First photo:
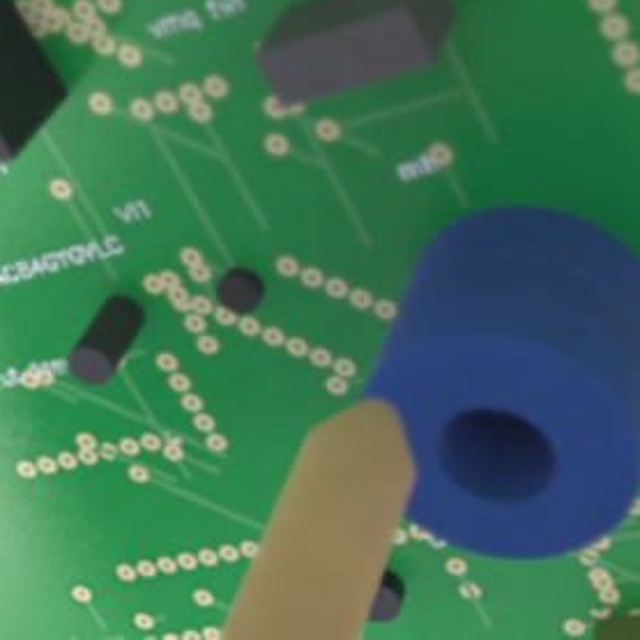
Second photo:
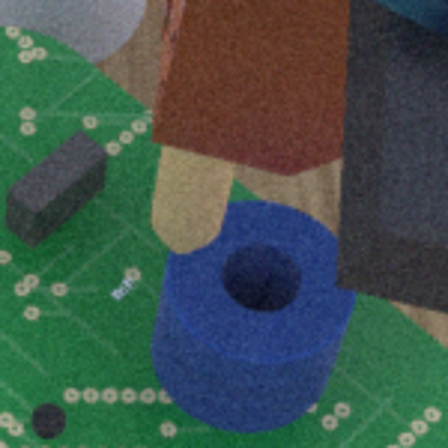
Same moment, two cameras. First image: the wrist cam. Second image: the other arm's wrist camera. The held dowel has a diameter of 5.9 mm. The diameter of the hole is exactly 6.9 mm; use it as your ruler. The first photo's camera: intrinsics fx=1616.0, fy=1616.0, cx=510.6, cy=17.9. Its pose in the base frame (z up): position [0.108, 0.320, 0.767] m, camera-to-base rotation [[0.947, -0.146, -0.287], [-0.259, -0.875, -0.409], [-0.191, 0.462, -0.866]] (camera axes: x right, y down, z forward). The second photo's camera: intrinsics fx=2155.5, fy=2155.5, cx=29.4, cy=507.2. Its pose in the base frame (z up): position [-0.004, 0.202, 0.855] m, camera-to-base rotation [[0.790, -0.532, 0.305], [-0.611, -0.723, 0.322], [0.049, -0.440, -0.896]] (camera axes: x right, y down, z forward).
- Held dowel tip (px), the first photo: (376, 416)
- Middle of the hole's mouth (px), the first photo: (495, 456)
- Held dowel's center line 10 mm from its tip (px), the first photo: (321, 557)
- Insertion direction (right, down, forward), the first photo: [0.19, -0.46, 0.87]
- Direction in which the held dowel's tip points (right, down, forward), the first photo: [0.19, -0.46, 0.87]
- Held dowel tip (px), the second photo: (181, 242)
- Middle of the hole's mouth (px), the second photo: (261, 277)
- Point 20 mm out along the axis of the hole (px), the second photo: (299, 137)
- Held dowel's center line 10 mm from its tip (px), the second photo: (195, 172)
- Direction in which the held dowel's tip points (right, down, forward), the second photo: [-0.05, 0.44, 0.90]
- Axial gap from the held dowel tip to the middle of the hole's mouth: 2.7 mm
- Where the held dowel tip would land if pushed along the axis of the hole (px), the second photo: (178, 259)
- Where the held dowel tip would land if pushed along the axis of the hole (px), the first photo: (389, 383)
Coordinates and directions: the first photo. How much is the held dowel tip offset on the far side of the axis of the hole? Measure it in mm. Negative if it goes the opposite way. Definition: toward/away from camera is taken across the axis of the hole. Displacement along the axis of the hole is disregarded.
-2.5
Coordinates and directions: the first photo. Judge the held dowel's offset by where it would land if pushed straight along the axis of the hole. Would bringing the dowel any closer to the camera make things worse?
Yes
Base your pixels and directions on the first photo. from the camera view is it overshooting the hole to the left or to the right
to the left
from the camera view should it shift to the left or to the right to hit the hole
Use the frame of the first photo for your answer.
to the right
